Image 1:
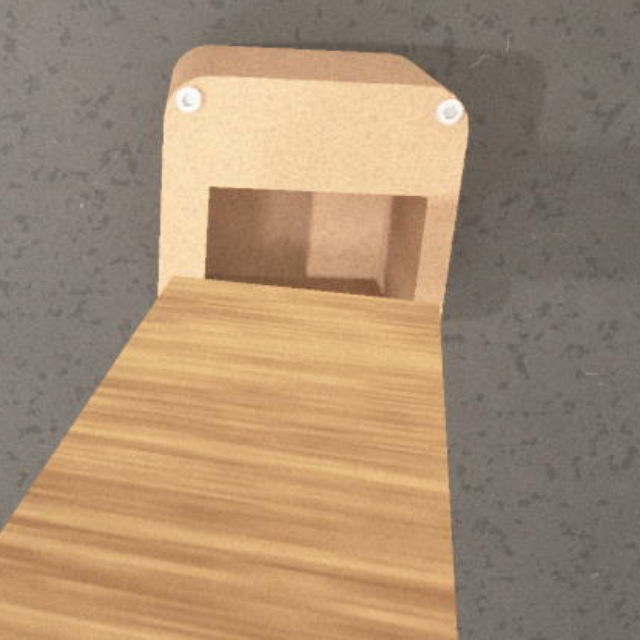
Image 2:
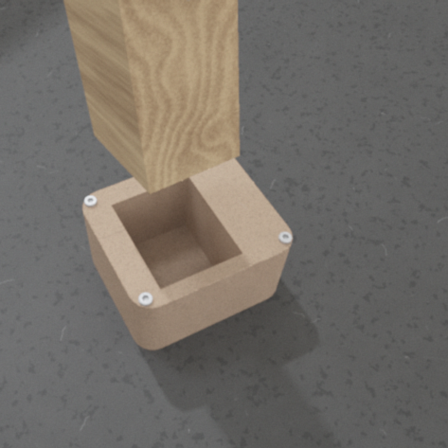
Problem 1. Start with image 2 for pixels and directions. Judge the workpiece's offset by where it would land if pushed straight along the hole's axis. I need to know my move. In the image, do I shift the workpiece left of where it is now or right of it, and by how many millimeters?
Right of it, 5.4 mm
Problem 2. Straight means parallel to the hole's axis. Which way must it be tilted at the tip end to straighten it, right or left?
left
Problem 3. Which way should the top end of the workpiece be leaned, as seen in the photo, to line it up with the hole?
Right
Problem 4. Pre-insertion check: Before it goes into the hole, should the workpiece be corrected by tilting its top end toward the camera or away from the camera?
Its top end should be tilted 12° toward the camera.
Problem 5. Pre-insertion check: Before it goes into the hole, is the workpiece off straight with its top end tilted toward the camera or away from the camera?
Its top end is tilted 12° away from the camera.
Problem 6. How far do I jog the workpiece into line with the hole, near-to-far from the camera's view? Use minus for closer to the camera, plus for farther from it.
-6.3 mm
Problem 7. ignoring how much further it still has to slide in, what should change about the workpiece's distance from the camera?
make it closer
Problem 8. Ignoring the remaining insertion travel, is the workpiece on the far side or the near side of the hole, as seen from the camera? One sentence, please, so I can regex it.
It is on the far side.
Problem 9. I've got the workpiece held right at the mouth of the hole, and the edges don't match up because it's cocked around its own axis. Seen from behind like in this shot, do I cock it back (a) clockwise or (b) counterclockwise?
a
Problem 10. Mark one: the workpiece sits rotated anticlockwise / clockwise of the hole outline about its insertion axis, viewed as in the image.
anticlockwise
